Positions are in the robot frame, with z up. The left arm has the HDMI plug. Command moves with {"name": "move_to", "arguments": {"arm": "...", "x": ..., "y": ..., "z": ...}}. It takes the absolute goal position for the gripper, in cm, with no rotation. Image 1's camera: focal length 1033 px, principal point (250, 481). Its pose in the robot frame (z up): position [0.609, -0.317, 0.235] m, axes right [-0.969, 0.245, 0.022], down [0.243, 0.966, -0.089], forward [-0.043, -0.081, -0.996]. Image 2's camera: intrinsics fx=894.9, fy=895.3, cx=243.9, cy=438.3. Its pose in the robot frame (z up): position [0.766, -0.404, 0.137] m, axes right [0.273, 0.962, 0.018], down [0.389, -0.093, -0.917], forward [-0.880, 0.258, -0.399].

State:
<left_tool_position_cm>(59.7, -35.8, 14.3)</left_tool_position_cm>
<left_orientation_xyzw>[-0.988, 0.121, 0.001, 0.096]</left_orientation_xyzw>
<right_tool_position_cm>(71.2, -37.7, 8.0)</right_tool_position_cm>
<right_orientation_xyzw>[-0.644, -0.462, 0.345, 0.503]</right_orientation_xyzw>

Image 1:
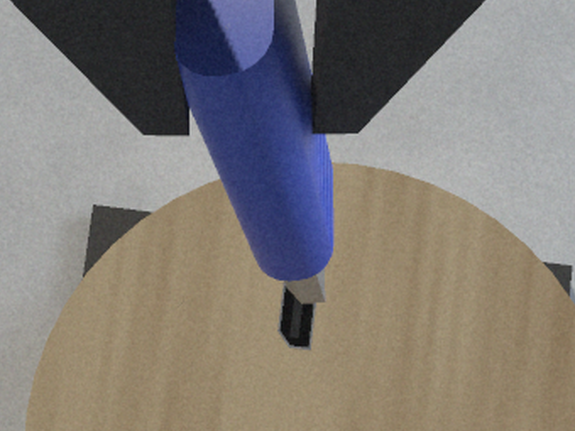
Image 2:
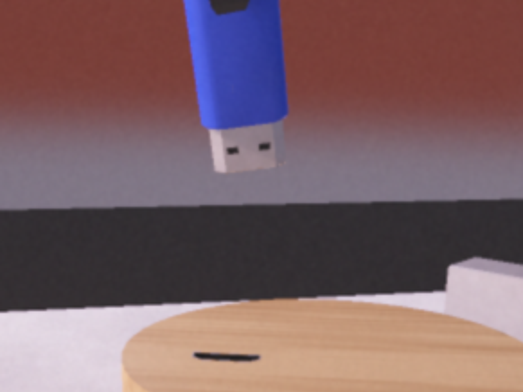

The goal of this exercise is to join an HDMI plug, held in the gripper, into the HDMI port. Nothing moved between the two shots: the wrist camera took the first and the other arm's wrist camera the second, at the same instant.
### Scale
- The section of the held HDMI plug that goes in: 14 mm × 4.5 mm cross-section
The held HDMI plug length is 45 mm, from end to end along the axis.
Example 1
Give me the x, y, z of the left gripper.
(59.7, -35.8, 14.3)
